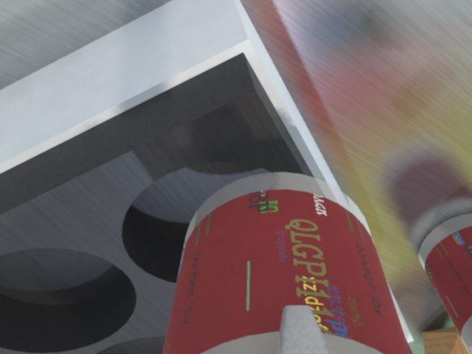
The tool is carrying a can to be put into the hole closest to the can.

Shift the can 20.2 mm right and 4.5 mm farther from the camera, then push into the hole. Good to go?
Not yet. That move goes the wrong way. Swing the can's back end 8° right and 13° farther from the camera, pivoting on its leading end. Move the can 20.2 mm left and 4.5 mm farther from the camera. Then guide it straight in.
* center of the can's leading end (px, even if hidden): x=277, y=248
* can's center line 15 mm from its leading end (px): x=279, y=281
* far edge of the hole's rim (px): x=226, y=281
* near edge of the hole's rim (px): x=197, y=164
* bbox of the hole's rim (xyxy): [122, 161, 300, 285]
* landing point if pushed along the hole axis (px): x=267, y=208
